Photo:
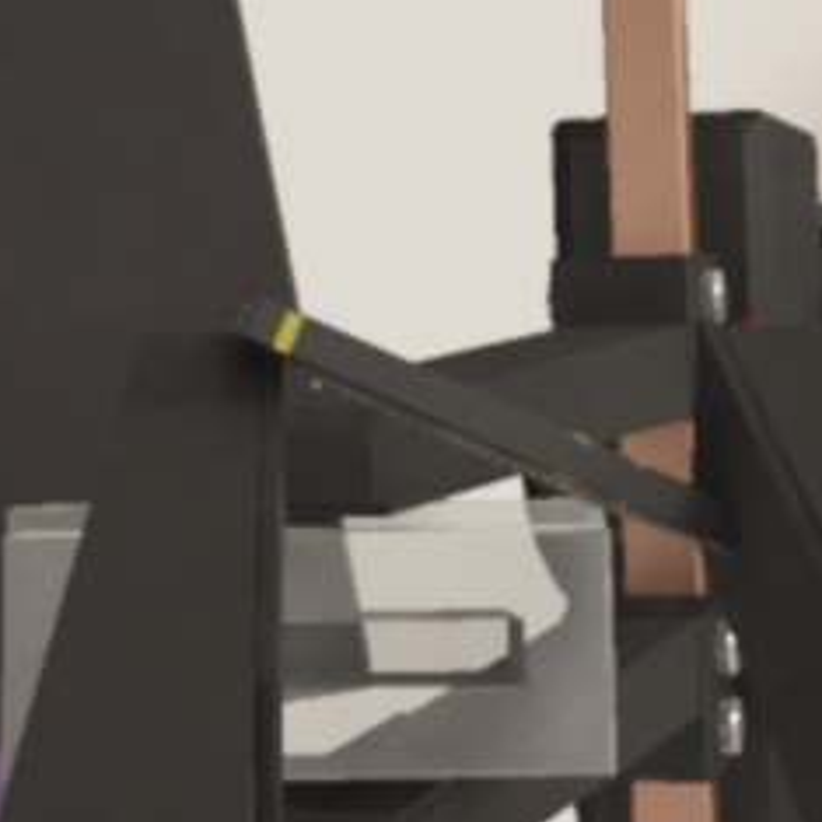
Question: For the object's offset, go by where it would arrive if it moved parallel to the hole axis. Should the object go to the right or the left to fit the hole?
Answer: It should go to the left.
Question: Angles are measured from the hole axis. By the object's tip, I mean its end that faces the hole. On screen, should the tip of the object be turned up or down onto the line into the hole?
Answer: down
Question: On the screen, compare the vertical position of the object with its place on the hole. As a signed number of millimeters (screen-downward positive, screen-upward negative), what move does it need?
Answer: +14.3 mm
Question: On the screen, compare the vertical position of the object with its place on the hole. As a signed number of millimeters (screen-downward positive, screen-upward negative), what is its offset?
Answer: -14.3 mm
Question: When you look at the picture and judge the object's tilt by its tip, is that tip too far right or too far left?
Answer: The tip is too far left.
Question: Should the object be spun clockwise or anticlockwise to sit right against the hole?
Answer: anticlockwise
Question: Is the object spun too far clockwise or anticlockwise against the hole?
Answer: clockwise
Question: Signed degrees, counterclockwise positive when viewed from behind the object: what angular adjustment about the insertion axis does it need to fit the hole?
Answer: +24
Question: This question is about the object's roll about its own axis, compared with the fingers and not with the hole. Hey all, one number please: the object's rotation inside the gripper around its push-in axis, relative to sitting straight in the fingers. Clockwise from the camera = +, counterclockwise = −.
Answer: 24°
